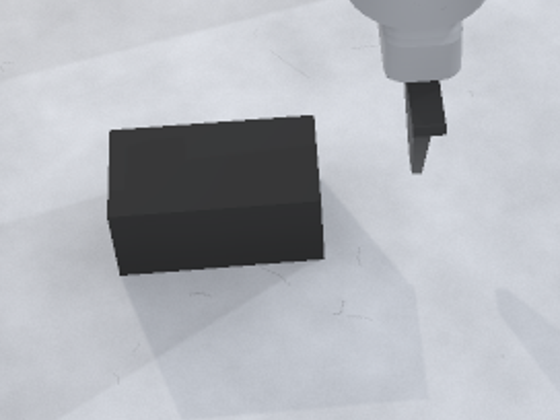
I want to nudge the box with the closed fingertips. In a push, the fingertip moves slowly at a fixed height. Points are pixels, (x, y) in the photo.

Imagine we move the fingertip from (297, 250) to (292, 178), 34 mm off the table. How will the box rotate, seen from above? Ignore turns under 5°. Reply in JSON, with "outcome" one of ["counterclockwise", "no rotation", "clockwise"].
{"outcome": "counterclockwise"}
